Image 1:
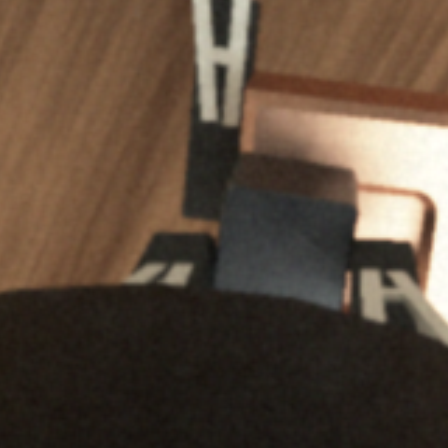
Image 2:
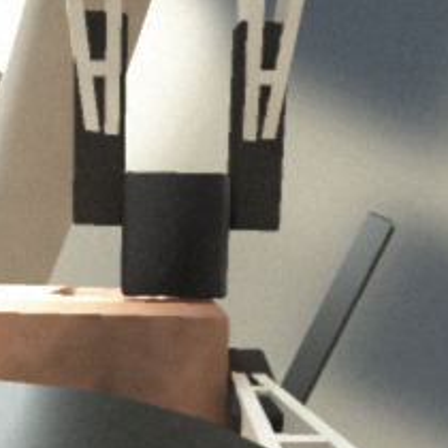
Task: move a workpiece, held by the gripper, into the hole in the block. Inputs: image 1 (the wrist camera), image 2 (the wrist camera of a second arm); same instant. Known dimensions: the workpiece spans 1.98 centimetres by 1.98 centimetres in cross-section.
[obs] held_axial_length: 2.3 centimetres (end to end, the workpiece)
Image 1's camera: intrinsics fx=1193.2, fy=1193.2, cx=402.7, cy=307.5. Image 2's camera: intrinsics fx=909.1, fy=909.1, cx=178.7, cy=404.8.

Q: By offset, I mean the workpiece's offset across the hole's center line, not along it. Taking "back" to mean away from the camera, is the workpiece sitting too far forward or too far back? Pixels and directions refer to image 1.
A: too far forward
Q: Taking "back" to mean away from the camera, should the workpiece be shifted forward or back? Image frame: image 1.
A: back
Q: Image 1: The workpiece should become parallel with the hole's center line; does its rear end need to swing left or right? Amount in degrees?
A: 0°
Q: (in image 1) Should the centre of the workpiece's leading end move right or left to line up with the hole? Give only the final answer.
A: right
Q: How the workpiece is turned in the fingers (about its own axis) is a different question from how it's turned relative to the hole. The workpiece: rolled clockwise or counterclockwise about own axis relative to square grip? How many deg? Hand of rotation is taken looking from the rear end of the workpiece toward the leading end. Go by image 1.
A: clockwise, 8°
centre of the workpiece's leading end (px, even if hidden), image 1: (289, 217)
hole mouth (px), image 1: (356, 256)
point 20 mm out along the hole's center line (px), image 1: (357, 296)
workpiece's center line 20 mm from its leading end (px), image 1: (284, 254)
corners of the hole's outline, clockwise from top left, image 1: (298, 187), (428, 202), (411, 323), (286, 309)
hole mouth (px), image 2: (115, 293)
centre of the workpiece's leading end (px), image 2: (174, 295)
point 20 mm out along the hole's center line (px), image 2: (116, 190)
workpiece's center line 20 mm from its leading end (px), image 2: (176, 189)
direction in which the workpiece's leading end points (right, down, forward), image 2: [-0.02, 0.98, 0.17]
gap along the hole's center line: 0.3 mm
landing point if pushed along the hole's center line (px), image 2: (174, 296)
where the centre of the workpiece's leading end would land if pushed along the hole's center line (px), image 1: (289, 216)
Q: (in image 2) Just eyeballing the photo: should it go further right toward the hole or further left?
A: It should go further left.
